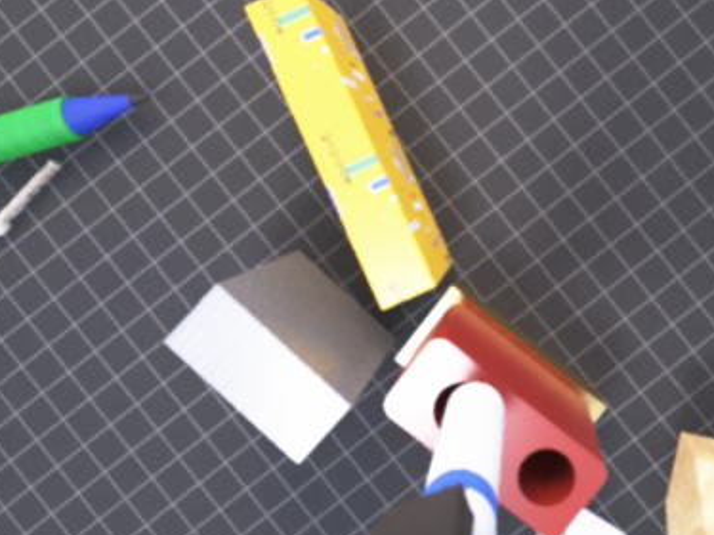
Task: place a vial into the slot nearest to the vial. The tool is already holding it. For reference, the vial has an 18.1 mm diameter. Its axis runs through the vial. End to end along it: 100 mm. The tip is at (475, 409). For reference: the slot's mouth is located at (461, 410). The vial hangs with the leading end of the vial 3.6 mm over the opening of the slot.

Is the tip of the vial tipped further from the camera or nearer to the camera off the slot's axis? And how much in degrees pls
3° nearer

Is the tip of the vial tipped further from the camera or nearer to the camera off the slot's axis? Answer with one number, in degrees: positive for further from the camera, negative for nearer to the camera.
-3
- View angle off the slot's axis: 22°

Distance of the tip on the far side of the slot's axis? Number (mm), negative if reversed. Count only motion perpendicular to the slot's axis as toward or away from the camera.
-2.9

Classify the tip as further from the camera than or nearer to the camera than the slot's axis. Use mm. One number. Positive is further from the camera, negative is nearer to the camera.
-2.9
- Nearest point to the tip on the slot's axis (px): (460, 415)
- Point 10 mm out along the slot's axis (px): (458, 423)
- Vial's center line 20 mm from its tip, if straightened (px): (471, 436)
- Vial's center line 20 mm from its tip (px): (470, 440)
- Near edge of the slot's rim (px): (467, 382)
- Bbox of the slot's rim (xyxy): [431, 381, 490, 440]

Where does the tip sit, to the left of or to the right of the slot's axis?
Right

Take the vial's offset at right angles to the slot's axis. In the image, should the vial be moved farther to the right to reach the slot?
No
